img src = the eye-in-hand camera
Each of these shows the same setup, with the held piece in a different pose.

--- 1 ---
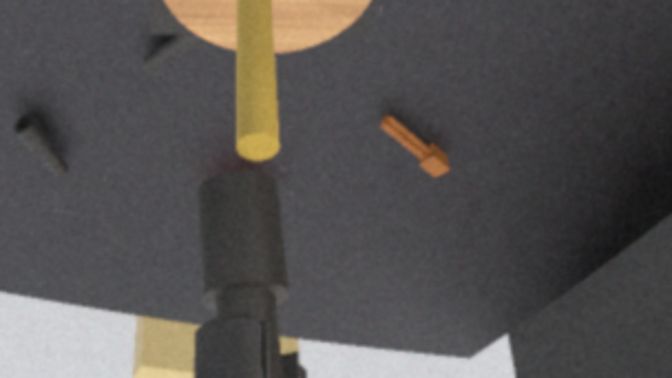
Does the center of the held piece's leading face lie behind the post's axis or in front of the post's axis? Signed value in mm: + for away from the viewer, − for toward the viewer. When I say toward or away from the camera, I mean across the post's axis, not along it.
-0.1
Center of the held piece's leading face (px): [237, 189]
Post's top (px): [257, 147]
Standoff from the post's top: 10.1 mm

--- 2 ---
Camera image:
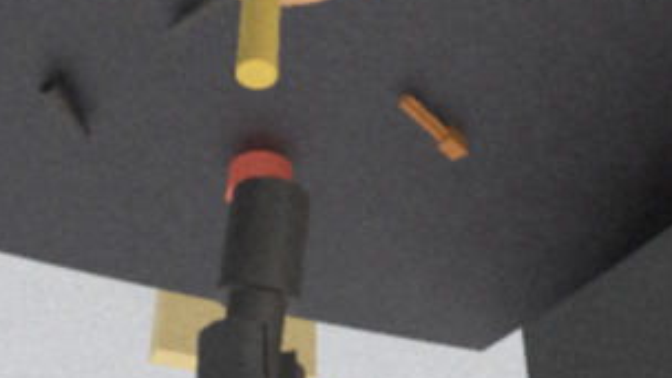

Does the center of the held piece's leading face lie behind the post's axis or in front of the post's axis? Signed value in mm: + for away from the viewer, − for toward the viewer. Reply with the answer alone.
6.8
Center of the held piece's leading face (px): [271, 196]
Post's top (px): [256, 74]
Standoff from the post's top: 24.5 mm

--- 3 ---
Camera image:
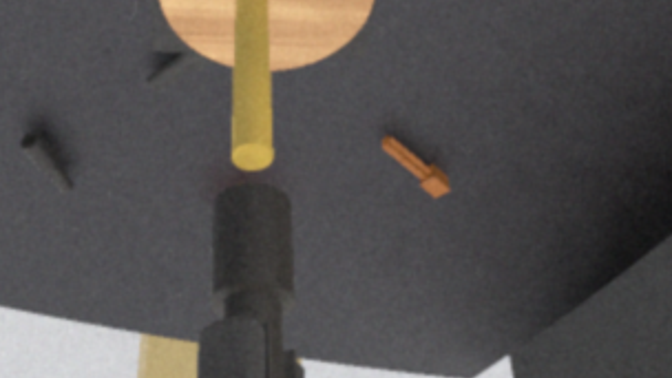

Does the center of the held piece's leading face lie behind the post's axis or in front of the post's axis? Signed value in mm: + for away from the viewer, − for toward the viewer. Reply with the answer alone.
0.0
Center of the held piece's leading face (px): [252, 205]
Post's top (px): [252, 157]
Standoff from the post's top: 12.0 mm

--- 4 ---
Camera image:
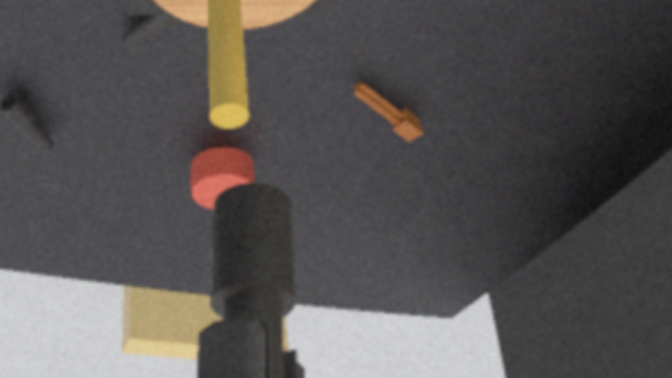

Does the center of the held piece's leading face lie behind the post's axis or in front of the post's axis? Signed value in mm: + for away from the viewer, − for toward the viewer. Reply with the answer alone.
-3.4
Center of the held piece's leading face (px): [252, 205]
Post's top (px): [229, 116]
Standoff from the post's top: 24.8 mm

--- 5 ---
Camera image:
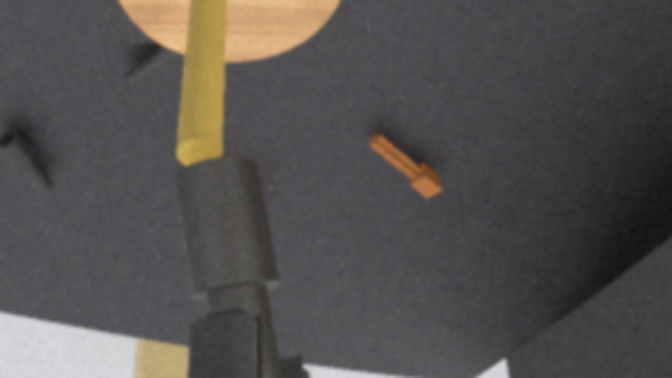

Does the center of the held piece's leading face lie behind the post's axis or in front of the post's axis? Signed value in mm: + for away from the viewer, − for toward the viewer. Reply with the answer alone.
-1.7
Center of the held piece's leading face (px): [215, 171]
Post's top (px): [198, 153]
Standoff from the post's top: 5.2 mm

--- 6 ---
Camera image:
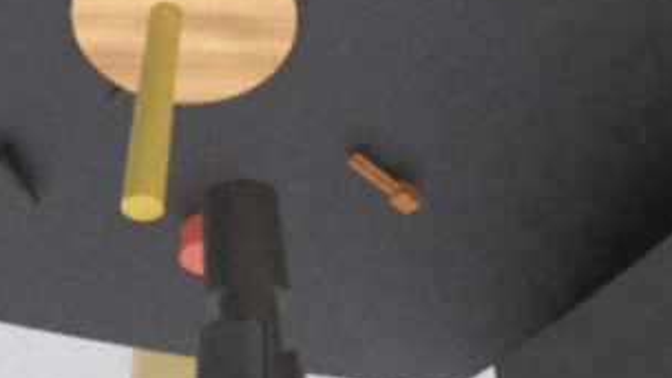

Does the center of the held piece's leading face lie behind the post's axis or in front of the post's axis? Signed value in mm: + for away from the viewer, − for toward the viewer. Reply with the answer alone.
-5.3
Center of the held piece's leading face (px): [239, 200]
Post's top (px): [142, 208]
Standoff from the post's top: 0.7 mm

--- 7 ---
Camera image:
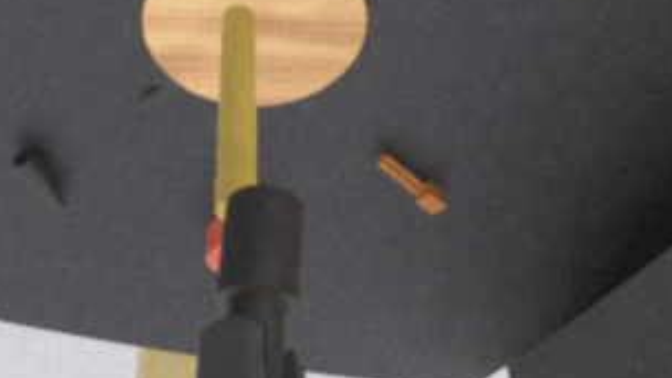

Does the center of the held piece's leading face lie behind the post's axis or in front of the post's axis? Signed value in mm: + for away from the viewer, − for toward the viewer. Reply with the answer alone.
-2.9
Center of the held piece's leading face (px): [264, 207]
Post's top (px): [236, 211]
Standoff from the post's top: 1.2 mm

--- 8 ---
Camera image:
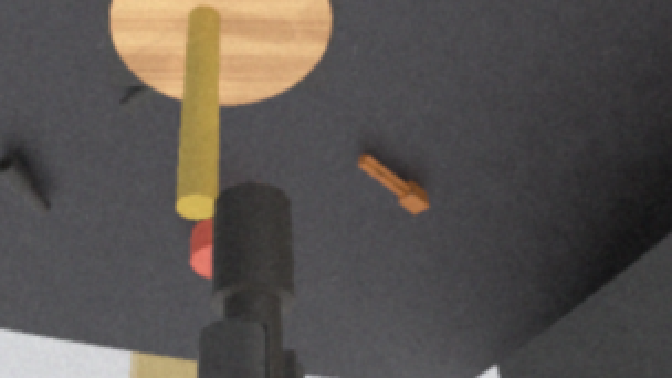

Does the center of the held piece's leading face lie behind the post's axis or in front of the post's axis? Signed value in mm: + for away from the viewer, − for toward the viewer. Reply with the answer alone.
-4.5
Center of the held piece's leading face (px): [252, 205]
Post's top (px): [197, 207]
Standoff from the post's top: 2.9 mm
